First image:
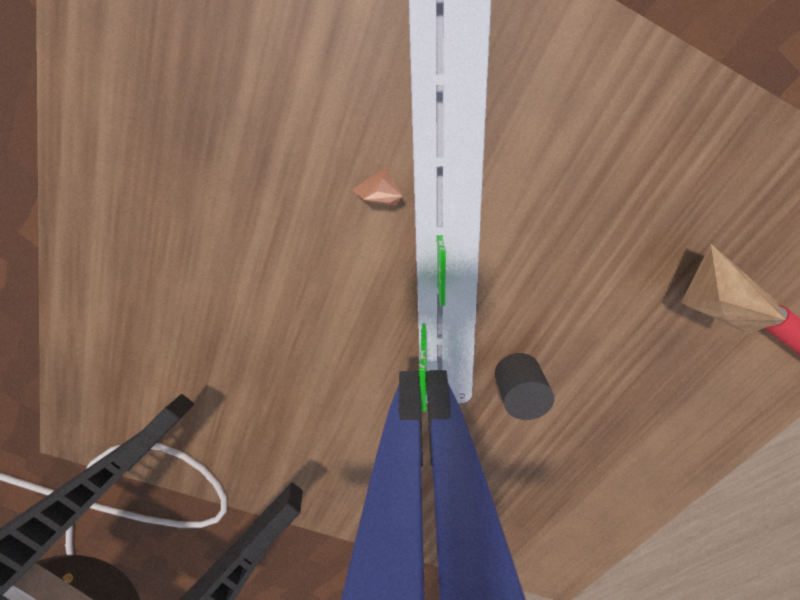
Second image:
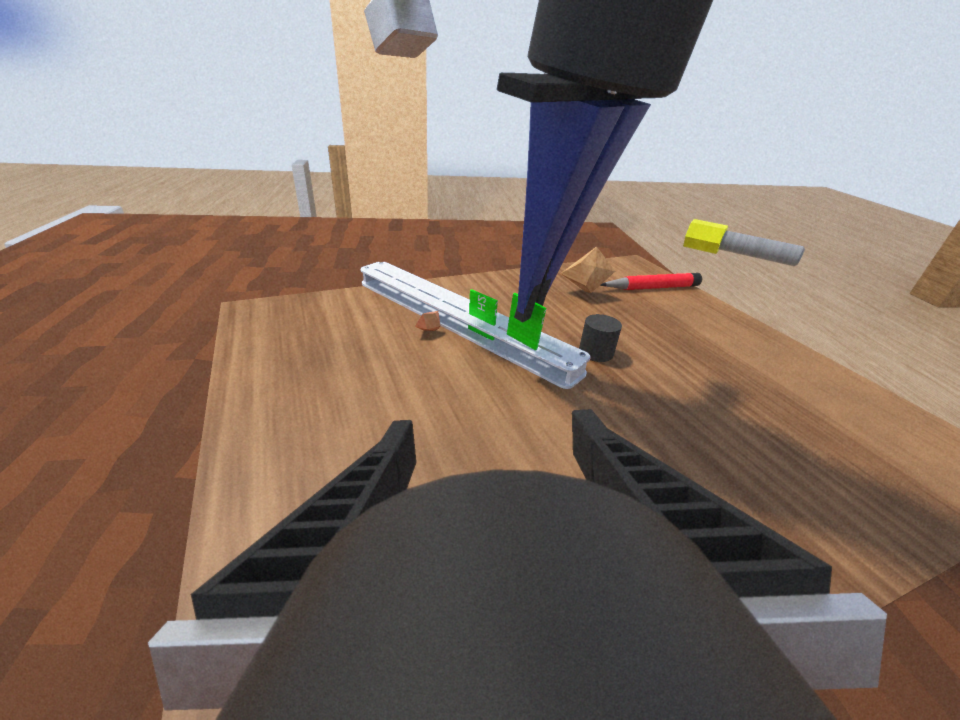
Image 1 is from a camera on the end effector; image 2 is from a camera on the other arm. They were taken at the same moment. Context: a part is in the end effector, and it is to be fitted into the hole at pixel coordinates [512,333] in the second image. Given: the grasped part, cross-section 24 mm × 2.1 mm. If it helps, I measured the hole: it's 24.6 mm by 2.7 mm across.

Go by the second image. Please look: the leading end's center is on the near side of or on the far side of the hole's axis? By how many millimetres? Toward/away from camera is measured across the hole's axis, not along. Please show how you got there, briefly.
The second image: leading end at [521, 342], hole at [512, 333]
The first image: leading end at [424, 343], hole at [439, 316]
Let g be the gap along the axis, d the offset away from the second image's camera, and s the offset to the right in the second image
s ≈ 6.9 mm
In the second image it looks -4.9 mm out along the axis: 0.86 g + 0.5 d - 0.01 s = -4.9
In the first image it looks -9.0 mm across the axis (right is positive): 0.89 d + 0.45 s = -9.0
Solving: g = 2.3 mm, d = -13.6 mm
Answer: Near side, 13.6 mm
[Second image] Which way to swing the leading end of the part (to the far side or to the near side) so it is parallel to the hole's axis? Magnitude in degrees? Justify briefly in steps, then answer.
Leading end at [521, 342]
10 mm back along its center line: [523, 329]
If it were straight, that would be at [523, 328]
The difference has a component of 0.7 px to the near side
At about 0.77 px/mm, that's 0.7 / 0.77 = 0.9 mm
Its tail end leans asin(0.9 / 10) = 5° that way, so its leading end points to the far side
Answer: Near side, 5°
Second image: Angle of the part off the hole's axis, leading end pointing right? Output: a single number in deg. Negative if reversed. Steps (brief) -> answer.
Leading end at [521, 342]
10 mm back along its center line: [523, 329]
If it were straight, that would be at [523, 328]
The difference has a component of 0.7 px right
At about 1.56 px/mm, that's 0.7 / 1.56 = 0.4 mm
Its tail end leans asin(0.4 / 10) = 2° that way, so its leading end points left
Answer: -2
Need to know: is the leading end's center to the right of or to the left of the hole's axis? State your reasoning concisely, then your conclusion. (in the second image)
Leading end at [521, 342], hole at [512, 333]
Gap along the axis ≈ 2.3 mm
Pushed straight in, it lands at [521, 344]
Its miss has a component of 10.2 px right
Scale that way ≈ 1.48 px/mm
Offset = 10.2 / 1.48 = 6.9 mm
Answer: Right
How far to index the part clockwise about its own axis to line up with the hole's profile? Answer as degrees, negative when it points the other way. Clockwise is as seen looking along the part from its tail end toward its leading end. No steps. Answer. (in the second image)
1
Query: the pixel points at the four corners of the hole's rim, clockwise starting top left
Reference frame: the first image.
[436, 293], [442, 293], [442, 338], [437, 338]
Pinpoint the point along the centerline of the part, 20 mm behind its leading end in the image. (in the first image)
[423, 371]
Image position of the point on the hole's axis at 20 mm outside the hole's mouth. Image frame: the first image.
[442, 339]
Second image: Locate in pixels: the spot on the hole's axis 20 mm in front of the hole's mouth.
[515, 307]
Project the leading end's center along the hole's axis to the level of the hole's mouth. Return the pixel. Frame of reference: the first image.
[424, 340]
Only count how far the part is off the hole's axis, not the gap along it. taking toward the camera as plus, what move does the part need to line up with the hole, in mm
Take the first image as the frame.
+12.6 mm
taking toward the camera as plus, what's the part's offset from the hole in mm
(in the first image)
-12.6 mm
